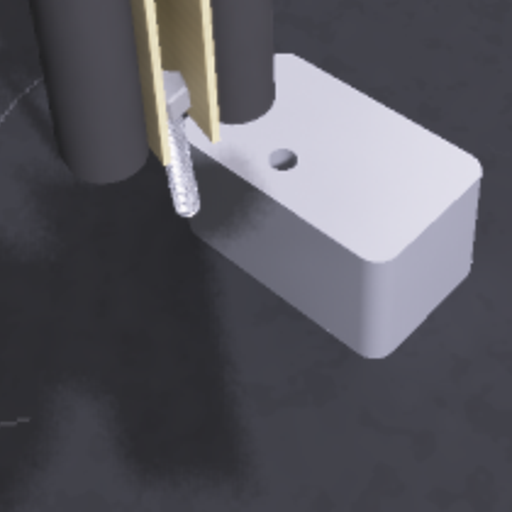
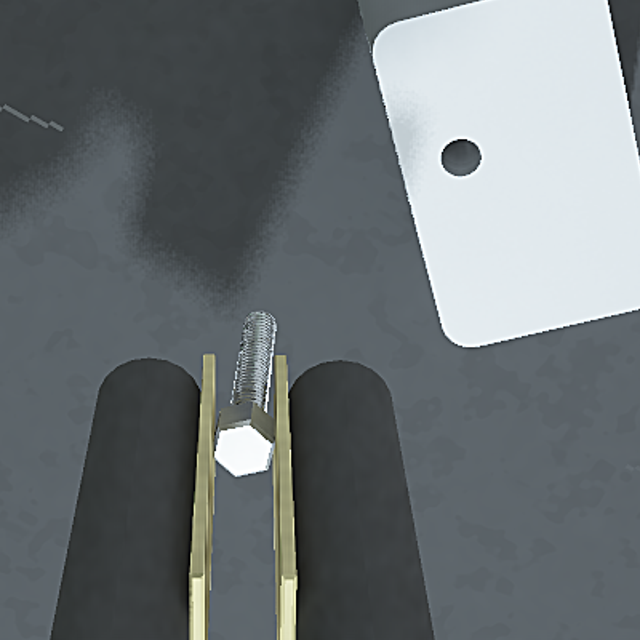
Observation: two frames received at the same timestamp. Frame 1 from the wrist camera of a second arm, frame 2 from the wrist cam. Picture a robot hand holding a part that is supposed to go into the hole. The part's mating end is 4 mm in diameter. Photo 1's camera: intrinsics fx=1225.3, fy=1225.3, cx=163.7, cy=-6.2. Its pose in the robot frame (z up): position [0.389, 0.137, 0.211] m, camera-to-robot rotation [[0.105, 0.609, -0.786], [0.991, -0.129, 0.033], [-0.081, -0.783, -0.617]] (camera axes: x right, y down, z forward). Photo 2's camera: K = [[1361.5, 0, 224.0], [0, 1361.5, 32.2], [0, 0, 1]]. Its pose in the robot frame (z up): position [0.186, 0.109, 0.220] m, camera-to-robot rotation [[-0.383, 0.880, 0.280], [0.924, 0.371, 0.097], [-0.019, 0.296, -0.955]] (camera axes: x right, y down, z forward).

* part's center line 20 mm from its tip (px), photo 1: (168, 116)
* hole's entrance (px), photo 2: (461, 157)
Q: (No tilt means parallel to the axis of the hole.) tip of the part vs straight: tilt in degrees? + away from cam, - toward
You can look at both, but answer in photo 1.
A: +2°
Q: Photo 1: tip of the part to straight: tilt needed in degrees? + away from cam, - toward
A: -2°
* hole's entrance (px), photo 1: (282, 159)
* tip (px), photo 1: (187, 206)
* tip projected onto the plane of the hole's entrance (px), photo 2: (259, 258)
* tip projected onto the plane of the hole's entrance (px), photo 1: (195, 281)
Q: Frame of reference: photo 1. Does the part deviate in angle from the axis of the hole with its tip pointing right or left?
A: right
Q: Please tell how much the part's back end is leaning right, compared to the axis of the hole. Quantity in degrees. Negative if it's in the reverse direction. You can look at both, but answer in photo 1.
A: -4
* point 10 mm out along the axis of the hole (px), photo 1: (281, 118)
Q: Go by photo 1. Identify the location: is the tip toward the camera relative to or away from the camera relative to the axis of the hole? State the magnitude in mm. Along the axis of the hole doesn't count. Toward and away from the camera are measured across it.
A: toward, 26 mm
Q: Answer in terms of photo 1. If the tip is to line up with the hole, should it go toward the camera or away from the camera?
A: away
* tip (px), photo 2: (260, 324)
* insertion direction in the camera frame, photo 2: [0.02, -0.30, 0.96]
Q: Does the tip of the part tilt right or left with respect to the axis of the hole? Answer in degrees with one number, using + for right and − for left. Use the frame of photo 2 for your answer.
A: 4
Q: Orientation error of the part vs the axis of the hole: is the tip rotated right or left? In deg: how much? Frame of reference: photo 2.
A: right, 4 degrees
